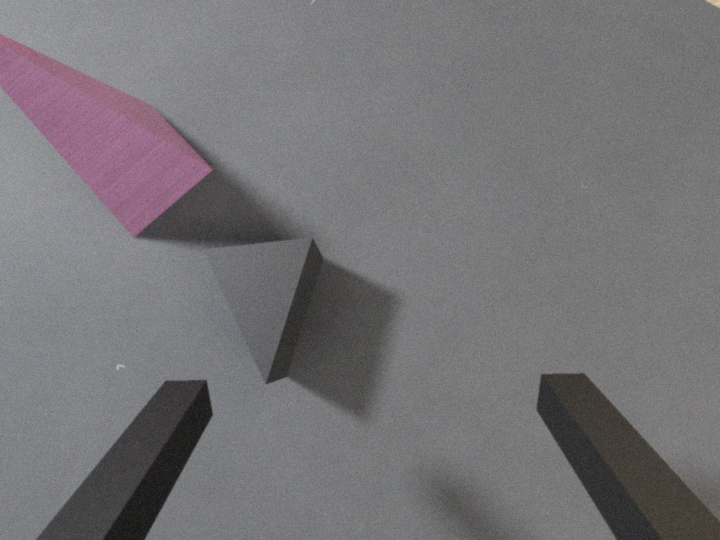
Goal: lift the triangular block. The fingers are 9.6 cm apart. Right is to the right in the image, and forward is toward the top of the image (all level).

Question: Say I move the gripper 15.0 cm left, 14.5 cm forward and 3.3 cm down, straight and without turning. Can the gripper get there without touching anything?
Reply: Yes
